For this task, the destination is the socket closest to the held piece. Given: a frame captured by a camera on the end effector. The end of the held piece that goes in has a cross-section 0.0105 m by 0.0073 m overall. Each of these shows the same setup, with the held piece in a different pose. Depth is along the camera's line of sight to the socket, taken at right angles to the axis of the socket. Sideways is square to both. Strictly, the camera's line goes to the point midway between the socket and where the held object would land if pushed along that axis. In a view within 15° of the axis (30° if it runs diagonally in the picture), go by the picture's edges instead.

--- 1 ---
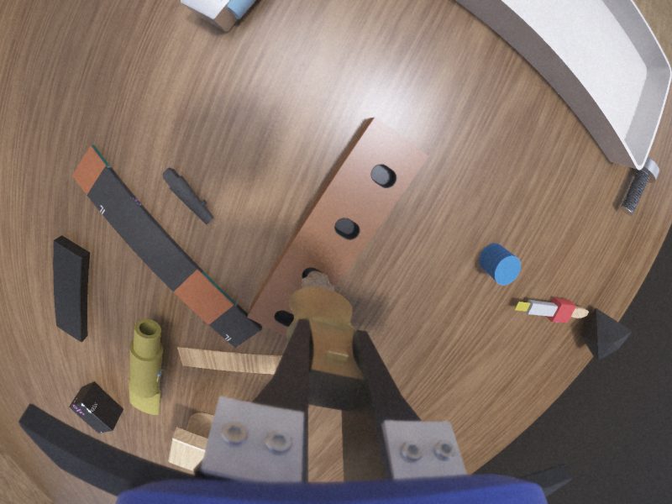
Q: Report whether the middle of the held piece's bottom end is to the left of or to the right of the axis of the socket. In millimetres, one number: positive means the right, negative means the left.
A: +1.9
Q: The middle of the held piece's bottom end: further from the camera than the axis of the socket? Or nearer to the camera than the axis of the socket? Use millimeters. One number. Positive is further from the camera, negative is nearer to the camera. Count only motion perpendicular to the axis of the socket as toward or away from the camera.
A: +0.1

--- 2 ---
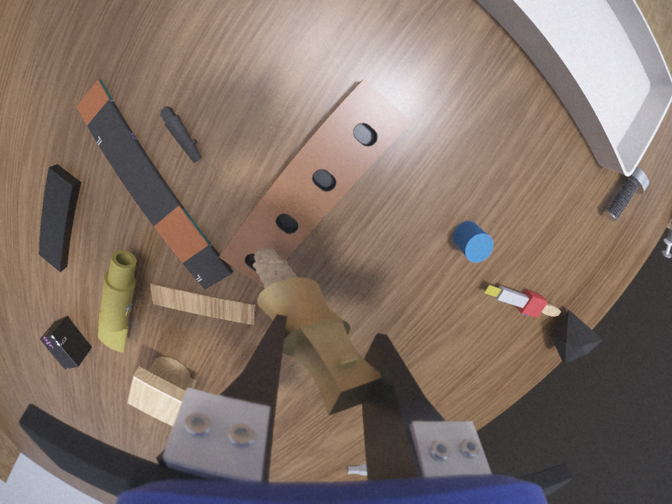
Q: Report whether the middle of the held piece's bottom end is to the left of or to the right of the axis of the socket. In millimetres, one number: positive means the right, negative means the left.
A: -5.1
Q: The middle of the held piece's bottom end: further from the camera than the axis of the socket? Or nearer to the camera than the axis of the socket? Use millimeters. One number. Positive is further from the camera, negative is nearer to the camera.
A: +7.8

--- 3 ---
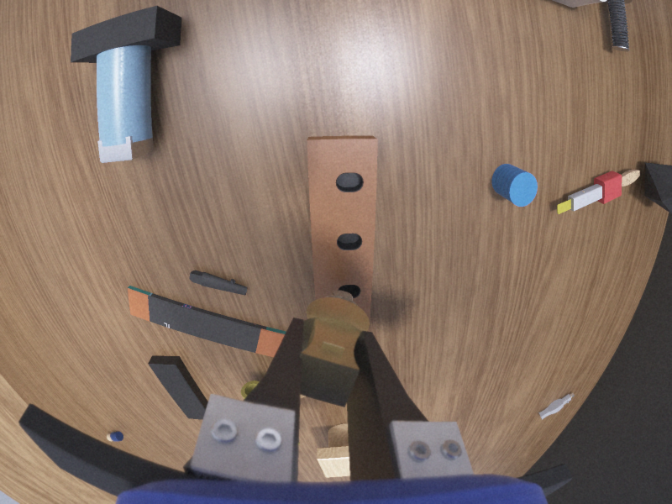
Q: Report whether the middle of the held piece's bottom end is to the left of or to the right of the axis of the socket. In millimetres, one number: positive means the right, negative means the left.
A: -3.7
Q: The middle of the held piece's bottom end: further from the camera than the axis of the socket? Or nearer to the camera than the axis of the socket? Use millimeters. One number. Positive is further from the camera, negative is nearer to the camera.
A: -3.2

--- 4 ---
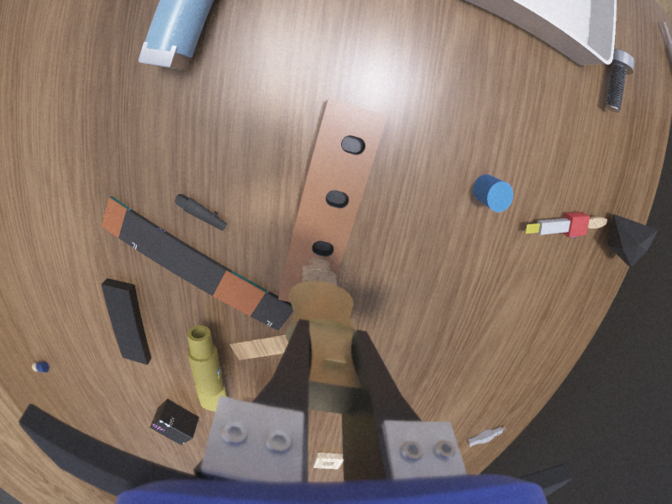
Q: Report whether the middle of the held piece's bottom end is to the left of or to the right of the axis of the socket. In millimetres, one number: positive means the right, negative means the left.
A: -2.1
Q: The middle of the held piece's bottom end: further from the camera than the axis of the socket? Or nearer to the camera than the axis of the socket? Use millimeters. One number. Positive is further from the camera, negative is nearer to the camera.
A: -3.0
